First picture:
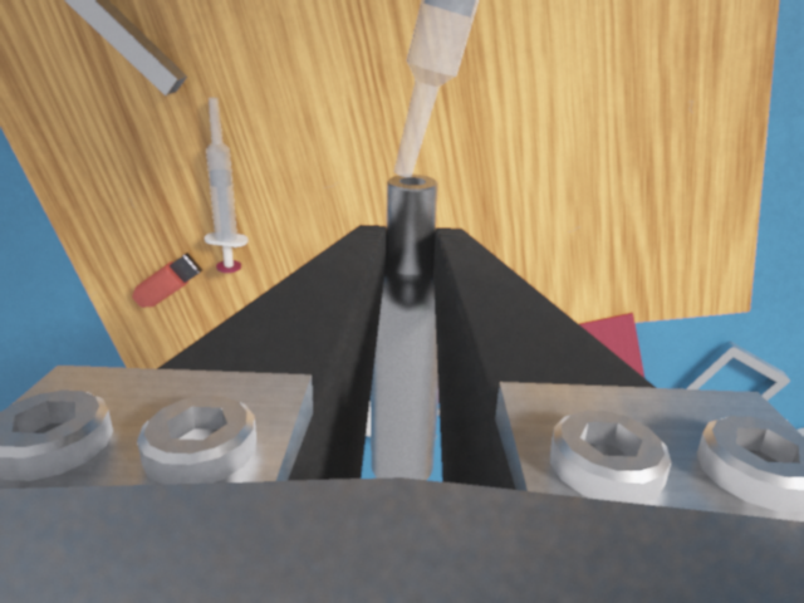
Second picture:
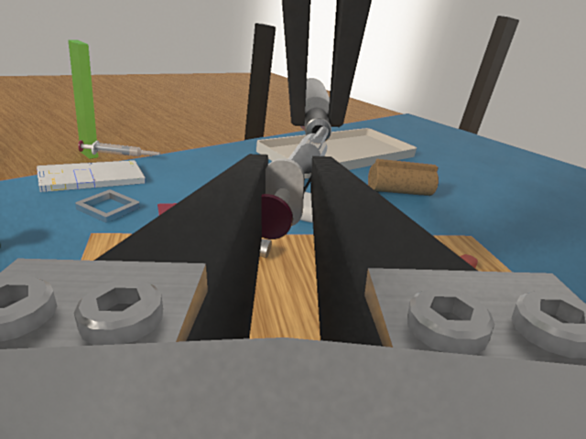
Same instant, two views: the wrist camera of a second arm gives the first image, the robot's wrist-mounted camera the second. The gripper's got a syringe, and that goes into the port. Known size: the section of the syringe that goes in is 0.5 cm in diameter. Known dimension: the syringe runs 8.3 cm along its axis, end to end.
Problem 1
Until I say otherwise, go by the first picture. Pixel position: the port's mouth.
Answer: (412, 181)
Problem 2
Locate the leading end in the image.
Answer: (402, 173)
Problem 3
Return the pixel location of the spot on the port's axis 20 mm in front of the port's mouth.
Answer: (416, 85)
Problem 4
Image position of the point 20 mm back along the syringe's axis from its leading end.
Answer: (428, 79)
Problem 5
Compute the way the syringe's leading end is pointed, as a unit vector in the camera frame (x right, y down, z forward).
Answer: [-0.26, 0.84, 0.48]
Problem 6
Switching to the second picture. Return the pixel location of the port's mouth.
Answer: (318, 131)
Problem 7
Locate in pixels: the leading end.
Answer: (323, 131)
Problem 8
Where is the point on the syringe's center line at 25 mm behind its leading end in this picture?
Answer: (312, 149)
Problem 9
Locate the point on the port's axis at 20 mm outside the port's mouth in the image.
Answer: (320, 145)
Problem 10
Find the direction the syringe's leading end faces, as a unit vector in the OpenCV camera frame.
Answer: [0.24, -0.46, 0.86]
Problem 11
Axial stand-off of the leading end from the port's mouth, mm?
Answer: 1.8 mm
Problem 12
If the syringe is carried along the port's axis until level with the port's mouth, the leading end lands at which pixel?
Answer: (323, 130)
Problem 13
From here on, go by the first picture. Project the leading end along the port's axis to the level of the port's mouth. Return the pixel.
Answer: (402, 181)
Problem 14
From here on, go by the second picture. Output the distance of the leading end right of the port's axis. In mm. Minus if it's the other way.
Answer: +2.3
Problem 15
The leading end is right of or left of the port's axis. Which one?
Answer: right
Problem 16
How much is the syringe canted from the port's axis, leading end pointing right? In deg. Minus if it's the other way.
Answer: +13.2
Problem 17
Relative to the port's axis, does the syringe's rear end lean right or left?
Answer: left
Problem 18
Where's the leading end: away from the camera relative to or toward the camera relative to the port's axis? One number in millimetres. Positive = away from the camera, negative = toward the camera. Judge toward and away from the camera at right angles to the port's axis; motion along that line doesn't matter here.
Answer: 0.0
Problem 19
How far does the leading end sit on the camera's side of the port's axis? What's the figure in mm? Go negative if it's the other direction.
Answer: 0.0
